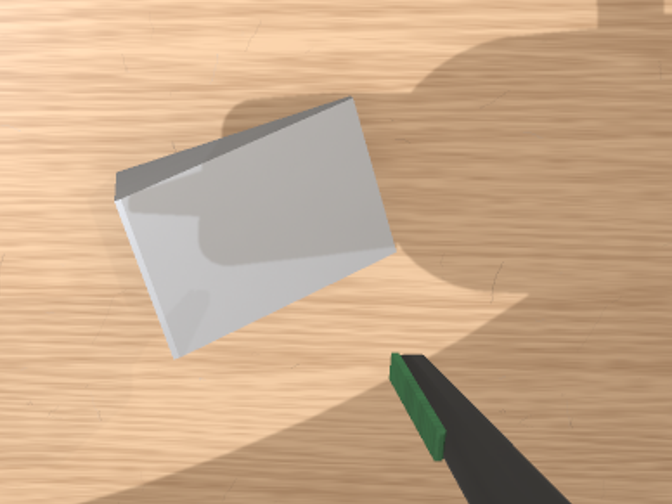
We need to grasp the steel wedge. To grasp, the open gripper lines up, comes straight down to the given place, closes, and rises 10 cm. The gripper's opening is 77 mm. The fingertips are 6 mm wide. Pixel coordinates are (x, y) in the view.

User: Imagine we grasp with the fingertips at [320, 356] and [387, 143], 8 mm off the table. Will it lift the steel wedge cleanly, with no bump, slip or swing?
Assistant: No
